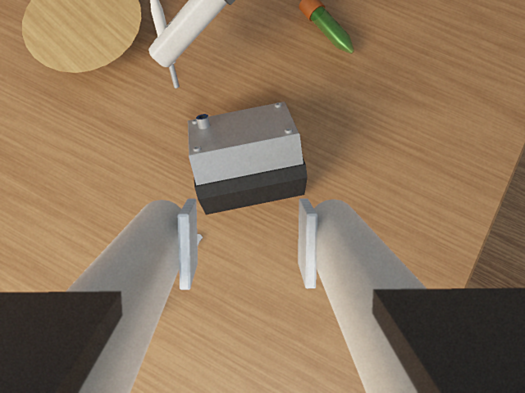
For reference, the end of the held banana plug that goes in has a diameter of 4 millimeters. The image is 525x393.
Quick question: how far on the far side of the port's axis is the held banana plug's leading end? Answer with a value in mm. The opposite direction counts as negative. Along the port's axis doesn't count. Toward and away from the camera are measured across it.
39.6
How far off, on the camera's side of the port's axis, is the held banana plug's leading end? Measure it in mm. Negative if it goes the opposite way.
-39.6
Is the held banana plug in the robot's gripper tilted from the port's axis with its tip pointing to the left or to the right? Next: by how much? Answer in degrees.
0°
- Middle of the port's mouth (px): x=202, y=116
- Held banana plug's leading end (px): x=177, y=87
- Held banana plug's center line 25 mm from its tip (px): x=168, y=52
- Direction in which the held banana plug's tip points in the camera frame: [0.15, 0.82, 0.55]
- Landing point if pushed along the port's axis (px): x=179, y=98
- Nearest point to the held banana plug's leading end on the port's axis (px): x=199, y=105
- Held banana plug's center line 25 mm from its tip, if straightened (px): x=168, y=52
